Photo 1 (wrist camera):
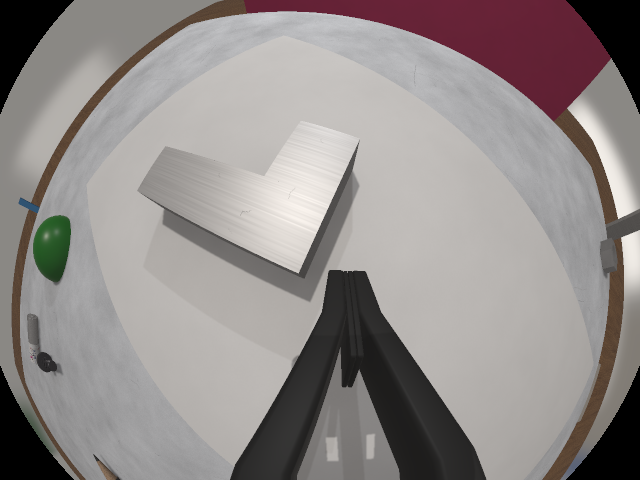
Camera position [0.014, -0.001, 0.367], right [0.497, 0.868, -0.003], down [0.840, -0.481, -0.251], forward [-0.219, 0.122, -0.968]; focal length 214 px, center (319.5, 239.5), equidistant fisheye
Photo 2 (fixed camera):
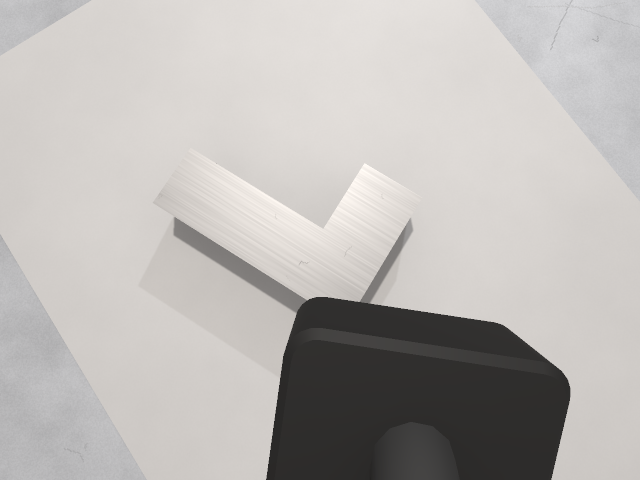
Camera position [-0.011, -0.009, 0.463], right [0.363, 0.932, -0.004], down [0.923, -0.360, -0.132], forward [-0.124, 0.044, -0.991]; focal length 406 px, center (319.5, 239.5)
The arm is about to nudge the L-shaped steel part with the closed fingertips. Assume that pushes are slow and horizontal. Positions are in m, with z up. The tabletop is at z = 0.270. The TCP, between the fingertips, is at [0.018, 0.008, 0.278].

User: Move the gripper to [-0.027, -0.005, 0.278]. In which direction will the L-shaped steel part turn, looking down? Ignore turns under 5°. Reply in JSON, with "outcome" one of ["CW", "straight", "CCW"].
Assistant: {"outcome": "straight"}

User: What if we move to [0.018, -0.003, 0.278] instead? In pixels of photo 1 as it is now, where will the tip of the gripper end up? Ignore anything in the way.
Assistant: [321, 304]
